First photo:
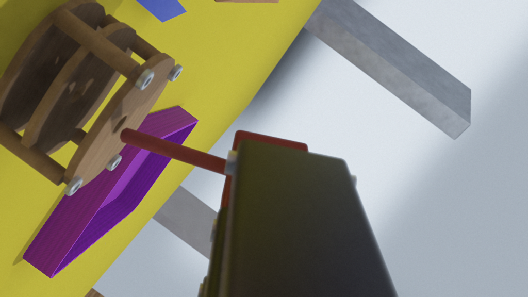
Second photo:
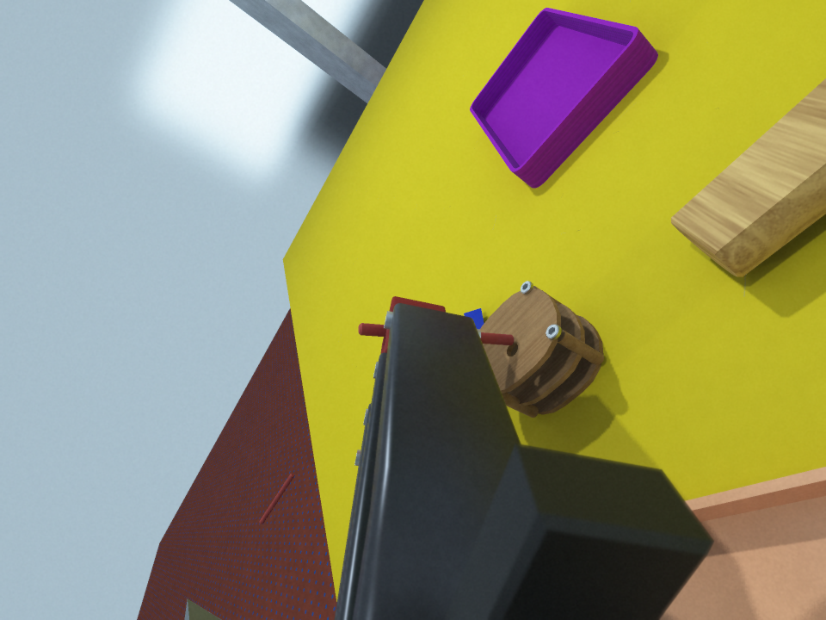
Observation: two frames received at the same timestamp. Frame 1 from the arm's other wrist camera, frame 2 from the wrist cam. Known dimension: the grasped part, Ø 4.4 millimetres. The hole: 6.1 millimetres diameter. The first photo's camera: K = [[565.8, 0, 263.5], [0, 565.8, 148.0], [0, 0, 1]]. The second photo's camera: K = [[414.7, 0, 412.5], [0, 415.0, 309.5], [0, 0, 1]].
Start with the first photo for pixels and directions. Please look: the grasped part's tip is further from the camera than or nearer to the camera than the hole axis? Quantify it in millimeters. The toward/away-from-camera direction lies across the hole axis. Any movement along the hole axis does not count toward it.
Further, 2.8 mm
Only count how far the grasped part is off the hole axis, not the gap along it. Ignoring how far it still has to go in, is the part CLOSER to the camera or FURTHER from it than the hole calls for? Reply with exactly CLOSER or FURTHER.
FURTHER
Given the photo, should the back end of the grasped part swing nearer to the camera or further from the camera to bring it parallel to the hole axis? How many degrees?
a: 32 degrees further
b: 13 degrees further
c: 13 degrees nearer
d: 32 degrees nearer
b
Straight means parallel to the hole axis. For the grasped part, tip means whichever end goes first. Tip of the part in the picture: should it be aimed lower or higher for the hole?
higher
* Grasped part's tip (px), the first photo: (122, 134)
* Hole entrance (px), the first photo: (119, 124)
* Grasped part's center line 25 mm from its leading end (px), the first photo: (205, 160)
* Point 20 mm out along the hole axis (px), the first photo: (178, 167)
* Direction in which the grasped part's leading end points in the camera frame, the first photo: [-0.94, -0.29, 0.15]
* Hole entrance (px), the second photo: (512, 349)
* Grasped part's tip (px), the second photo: (512, 340)
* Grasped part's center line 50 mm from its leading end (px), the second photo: (392, 331)
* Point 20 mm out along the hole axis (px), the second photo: (475, 329)
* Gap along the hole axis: 1.7 mm
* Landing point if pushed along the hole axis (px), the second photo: (515, 341)
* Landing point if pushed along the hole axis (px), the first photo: (117, 130)
